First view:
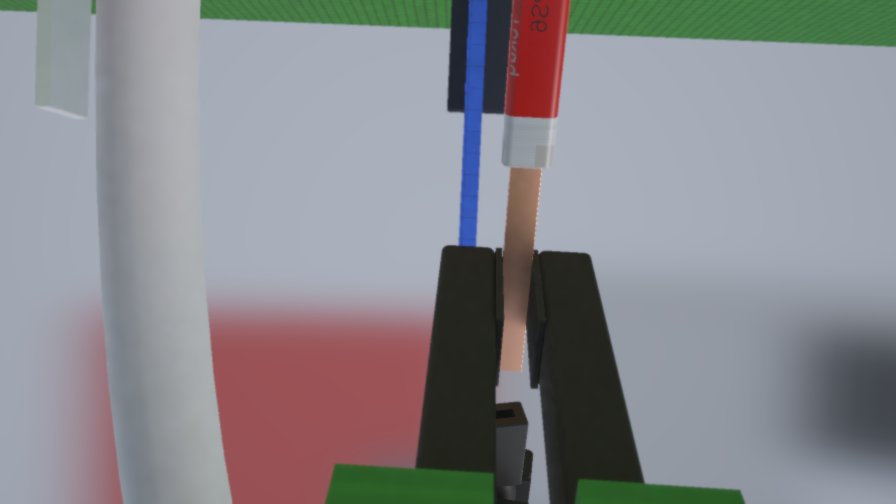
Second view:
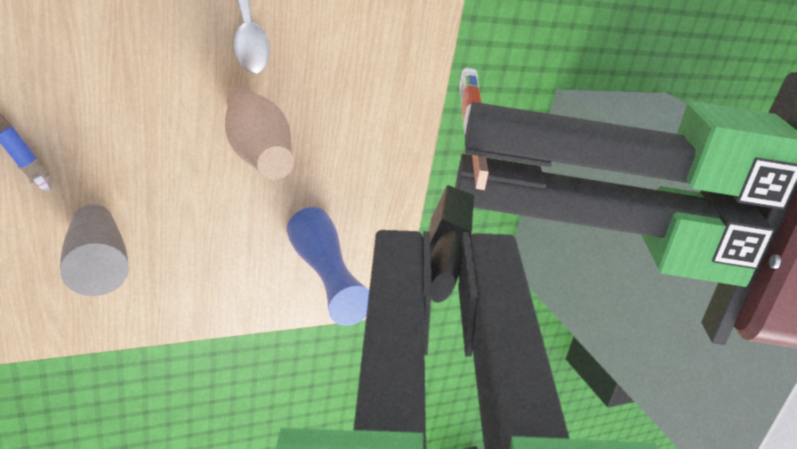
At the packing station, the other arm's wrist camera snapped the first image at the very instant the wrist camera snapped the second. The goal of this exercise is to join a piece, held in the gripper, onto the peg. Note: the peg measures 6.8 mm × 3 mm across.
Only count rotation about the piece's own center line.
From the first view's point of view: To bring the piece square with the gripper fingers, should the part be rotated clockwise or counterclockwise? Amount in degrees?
Clockwise, 19.3 degrees
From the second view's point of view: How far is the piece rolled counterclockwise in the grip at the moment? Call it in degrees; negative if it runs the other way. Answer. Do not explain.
-19.3
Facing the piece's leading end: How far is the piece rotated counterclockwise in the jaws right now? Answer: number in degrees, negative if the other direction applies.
19.3
